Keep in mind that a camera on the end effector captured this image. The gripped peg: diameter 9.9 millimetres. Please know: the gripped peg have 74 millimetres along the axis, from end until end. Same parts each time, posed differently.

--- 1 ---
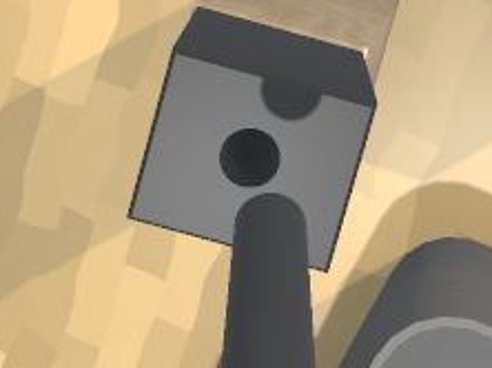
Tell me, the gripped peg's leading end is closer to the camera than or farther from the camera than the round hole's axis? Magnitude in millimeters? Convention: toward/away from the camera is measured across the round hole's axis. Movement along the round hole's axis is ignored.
closer, 0.8 mm
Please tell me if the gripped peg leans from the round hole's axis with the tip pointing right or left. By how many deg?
left, 2 degrees
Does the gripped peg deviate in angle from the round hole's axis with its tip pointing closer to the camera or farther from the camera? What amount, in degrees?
closer, 4 degrees

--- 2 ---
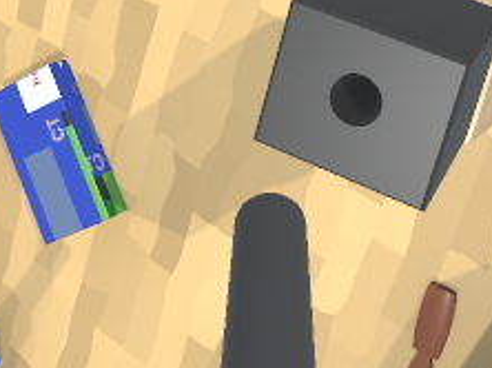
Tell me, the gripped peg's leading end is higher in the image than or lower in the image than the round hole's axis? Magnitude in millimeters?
lower, 1.5 mm
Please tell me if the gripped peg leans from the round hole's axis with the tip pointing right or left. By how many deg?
left, 21 degrees
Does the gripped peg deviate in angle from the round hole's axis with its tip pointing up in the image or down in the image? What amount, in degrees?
0 degrees

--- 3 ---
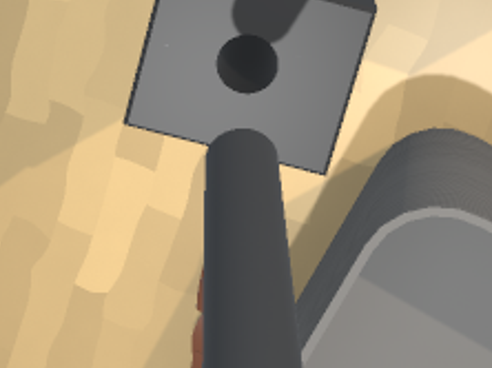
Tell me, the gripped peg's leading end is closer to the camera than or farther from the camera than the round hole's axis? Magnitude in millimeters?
farther, 2.7 mm
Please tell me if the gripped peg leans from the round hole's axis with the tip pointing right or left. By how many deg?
left, 4 degrees
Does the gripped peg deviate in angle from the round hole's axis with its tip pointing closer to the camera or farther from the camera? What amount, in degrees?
closer, 7 degrees

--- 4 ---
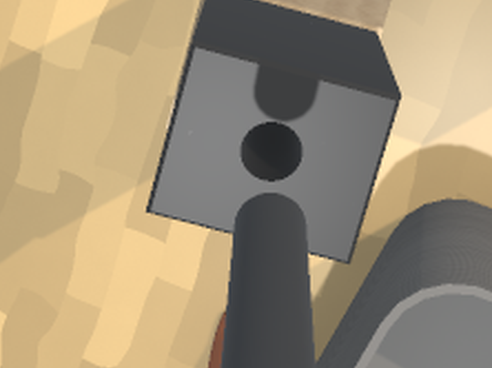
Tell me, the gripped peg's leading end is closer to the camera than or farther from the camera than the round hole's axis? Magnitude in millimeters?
0.0 mm
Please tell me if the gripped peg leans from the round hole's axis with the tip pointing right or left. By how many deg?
0 degrees
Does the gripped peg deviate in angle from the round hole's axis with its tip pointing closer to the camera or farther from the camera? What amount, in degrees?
0 degrees

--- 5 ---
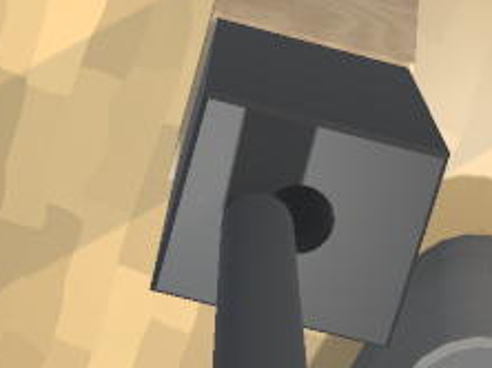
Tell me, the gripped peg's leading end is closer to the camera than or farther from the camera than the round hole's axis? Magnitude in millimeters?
closer, 0.5 mm
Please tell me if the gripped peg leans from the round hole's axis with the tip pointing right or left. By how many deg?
left, 1 degree
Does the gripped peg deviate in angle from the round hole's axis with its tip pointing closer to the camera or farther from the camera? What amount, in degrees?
0 degrees

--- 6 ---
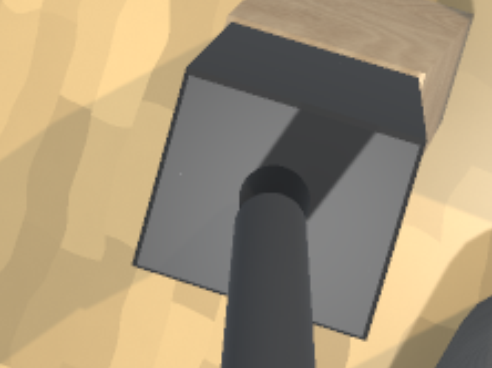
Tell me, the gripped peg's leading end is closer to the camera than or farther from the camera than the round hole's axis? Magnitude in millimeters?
farther, 1.8 mm
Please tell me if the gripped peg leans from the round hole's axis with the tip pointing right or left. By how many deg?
left, 8 degrees
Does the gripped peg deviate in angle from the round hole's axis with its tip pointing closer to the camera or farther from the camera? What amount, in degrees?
closer, 3 degrees

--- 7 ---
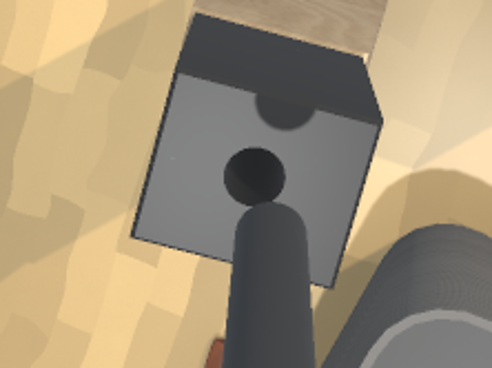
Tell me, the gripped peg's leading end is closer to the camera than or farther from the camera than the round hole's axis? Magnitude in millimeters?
closer, 2.6 mm
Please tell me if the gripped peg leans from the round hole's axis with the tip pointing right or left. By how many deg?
0 degrees
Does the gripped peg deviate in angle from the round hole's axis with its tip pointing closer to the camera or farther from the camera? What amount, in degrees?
0 degrees

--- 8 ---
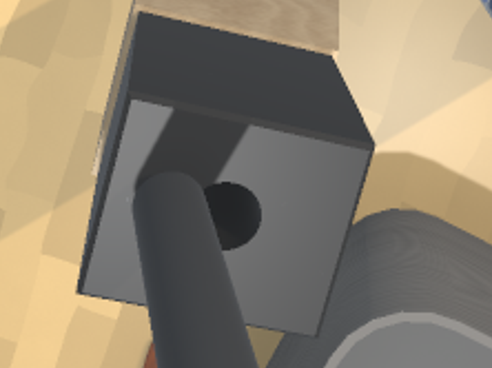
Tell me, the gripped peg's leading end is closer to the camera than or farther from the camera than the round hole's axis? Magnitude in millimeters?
closer, 3.6 mm
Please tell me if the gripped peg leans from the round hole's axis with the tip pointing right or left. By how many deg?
left, 7 degrees
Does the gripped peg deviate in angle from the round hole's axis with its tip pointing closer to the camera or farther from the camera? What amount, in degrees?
closer, 2 degrees
